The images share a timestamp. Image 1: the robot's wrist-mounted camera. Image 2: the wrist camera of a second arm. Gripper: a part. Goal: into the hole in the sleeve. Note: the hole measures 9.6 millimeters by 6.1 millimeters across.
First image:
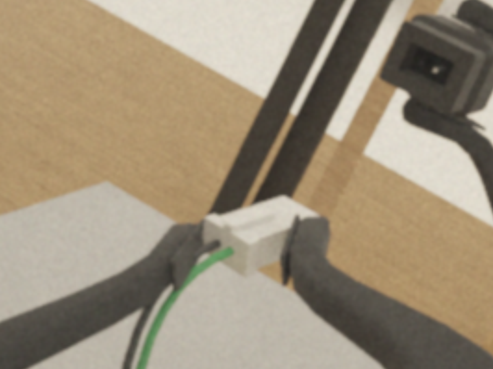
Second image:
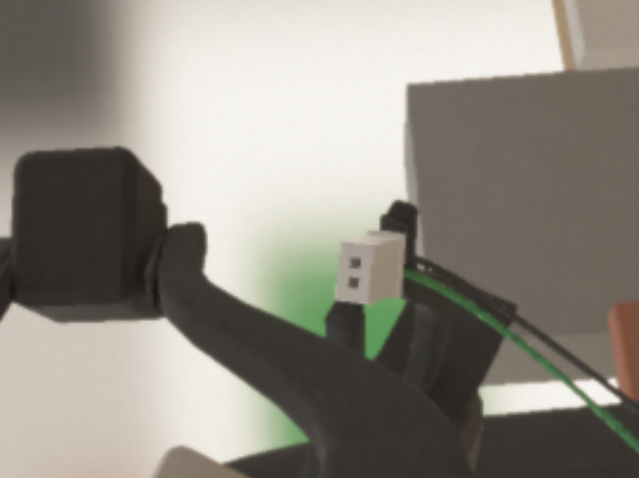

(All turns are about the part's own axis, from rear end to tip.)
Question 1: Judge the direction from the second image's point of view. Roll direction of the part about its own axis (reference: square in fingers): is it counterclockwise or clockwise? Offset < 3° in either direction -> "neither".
counterclockwise

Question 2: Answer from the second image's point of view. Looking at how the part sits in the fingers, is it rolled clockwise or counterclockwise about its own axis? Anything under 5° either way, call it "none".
counterclockwise

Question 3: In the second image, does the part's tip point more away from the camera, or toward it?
toward

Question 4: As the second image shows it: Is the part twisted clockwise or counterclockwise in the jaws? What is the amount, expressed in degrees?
16.5° counterclockwise

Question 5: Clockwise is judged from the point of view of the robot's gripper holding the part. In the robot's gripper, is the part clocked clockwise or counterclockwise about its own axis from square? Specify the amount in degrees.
16.5° clockwise
